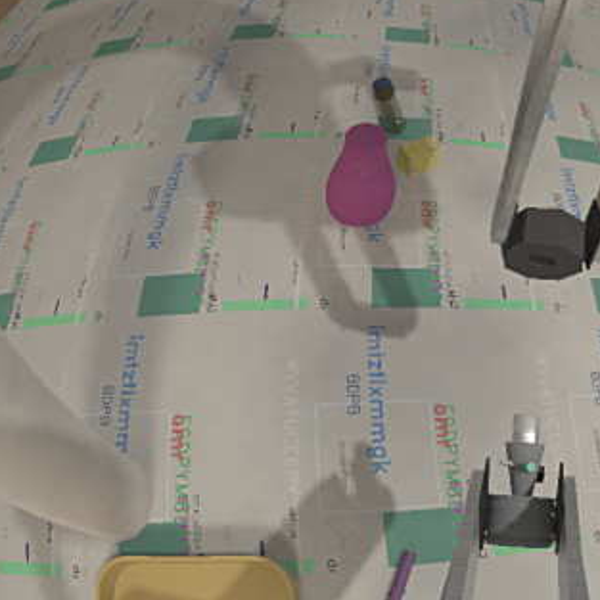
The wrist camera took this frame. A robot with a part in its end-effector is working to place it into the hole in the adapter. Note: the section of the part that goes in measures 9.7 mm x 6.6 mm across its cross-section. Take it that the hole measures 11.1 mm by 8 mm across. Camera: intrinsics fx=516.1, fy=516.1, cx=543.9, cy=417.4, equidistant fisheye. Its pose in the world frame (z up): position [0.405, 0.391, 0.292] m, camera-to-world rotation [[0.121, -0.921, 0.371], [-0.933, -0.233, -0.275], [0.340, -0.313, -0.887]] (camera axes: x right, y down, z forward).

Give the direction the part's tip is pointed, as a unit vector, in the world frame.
[0.97, 0.13, 0.18]

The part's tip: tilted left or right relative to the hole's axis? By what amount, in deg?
1° left

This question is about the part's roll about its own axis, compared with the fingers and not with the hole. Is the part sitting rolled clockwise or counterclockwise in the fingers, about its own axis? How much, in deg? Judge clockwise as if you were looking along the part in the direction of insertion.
Hard to tell from this view: probably between 38° clockwise and 5° clockwise. A closer look or another angle would help.

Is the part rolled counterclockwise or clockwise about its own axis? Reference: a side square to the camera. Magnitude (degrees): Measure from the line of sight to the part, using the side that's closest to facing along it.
Can't tell exactly from this view: probably between 43° clockwise and 10° clockwise. A closer look or another angle would help.

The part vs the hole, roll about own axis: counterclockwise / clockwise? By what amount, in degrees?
Hard to tell from this view: somewhere between 4° clockwise and 29° counterclockwise. A closer look or another angle would help.

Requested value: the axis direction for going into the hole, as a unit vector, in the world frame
[0.98, 0.11, 0.18]
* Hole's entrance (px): (541, 260)
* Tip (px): (527, 416)
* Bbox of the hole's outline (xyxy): [528, 255, 555, 266]
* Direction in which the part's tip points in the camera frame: [0.06, -0.98, 0.16]
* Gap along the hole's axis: 62.6 mm
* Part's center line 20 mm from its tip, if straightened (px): (522, 471)
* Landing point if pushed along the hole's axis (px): (540, 259)
